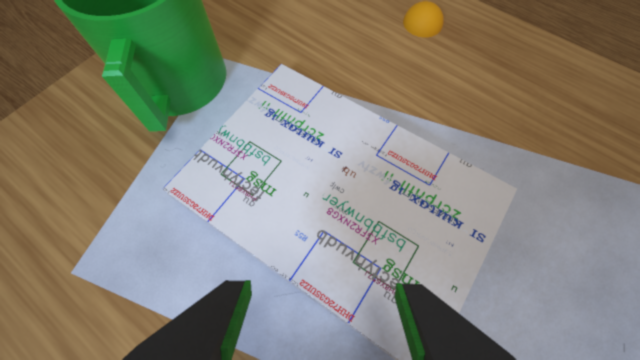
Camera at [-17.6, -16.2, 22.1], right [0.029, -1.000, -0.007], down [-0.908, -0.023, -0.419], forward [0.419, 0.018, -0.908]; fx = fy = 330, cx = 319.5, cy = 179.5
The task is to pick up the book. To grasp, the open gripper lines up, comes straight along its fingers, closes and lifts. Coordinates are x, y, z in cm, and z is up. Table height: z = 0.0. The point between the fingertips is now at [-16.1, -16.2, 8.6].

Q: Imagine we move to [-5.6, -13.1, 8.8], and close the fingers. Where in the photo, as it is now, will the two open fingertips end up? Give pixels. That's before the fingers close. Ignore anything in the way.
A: [215, 74] and [323, 76]

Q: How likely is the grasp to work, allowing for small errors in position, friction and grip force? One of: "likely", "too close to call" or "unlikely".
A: unlikely
